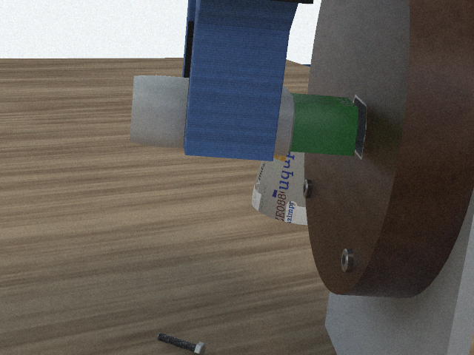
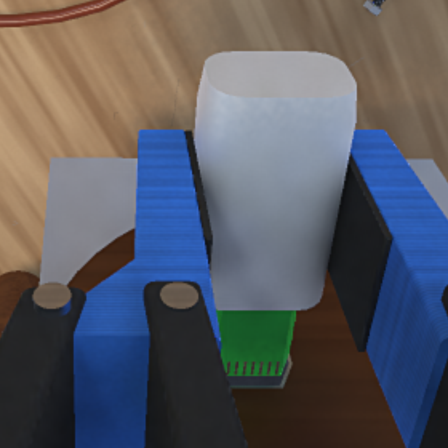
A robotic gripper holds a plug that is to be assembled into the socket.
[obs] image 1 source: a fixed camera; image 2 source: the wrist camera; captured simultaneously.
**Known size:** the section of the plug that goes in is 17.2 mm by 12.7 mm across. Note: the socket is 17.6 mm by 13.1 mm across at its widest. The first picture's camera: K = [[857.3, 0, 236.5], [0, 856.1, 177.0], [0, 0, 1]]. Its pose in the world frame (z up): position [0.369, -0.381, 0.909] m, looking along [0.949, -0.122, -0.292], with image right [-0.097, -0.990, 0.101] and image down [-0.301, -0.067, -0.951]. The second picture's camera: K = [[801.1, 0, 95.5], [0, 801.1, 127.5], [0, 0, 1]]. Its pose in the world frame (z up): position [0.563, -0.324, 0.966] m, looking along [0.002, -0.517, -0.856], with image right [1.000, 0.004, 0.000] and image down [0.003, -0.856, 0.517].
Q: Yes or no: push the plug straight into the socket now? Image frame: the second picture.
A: Yes. It's lined up and straight, so slide it straight in.
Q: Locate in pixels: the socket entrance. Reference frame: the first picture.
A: (357, 125)
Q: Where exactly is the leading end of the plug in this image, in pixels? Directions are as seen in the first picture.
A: (350, 125)
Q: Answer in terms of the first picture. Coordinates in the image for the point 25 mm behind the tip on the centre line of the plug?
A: (259, 118)
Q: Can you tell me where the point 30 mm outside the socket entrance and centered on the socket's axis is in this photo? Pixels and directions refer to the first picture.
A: (248, 116)
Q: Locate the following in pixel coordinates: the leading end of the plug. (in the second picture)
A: (242, 350)
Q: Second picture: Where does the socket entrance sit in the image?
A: (241, 358)
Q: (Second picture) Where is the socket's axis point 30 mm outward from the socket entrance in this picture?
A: (258, 234)
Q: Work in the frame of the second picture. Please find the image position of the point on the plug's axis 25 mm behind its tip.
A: (255, 247)
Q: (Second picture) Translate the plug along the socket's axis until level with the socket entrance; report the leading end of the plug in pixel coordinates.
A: (241, 357)
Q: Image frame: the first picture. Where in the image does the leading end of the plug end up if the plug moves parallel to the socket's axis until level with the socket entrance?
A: (357, 125)
